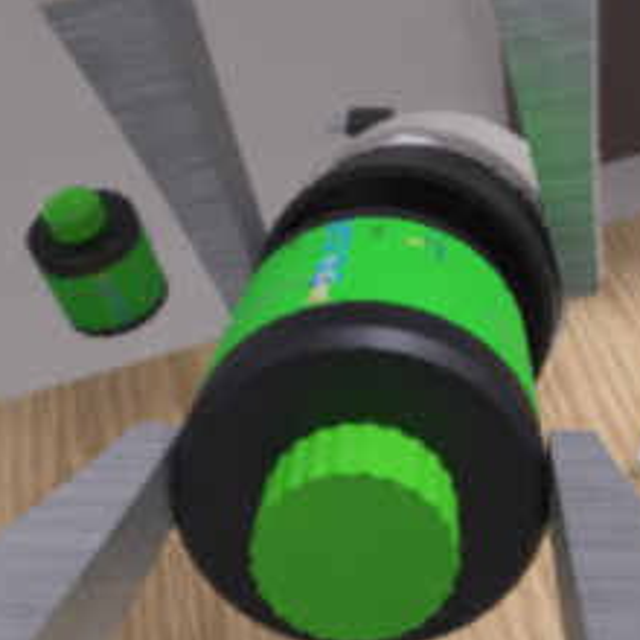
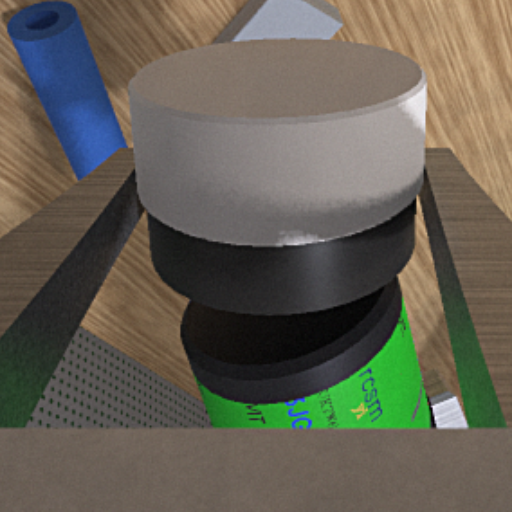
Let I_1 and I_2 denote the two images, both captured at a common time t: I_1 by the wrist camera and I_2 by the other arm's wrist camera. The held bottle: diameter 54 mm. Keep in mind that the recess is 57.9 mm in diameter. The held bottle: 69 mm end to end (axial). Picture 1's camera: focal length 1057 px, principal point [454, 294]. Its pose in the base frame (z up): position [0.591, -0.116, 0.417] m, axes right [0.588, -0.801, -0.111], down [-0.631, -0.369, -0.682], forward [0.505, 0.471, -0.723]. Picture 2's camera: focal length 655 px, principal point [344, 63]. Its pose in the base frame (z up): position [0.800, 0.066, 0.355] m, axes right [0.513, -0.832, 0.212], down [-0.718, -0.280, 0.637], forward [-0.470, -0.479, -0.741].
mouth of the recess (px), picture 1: [399, 312]
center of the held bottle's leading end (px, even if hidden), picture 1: [380, 339]
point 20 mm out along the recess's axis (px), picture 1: [372, 355]
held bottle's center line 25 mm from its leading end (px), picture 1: [373, 402]
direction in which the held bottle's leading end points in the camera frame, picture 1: [-0.02, -0.38, 0.93]
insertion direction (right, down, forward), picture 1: [0.21, -0.37, 0.90]
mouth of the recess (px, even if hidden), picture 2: [285, 233]
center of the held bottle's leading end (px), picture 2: [286, 286]
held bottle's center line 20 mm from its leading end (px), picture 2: [306, 351]
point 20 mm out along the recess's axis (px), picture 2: [287, 306]
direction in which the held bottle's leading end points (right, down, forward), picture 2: [-0.22, -0.93, -0.31]
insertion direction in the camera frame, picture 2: [0.00, -0.97, -0.26]
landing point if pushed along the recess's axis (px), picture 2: [285, 234]
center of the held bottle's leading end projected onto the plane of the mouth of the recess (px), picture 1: [399, 310]

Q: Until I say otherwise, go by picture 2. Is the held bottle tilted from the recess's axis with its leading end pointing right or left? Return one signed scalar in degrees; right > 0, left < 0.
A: -12.8

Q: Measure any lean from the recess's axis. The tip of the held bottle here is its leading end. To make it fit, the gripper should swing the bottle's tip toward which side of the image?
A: Right

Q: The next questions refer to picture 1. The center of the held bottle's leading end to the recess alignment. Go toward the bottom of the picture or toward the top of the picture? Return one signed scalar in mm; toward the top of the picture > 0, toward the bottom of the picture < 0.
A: -0.5
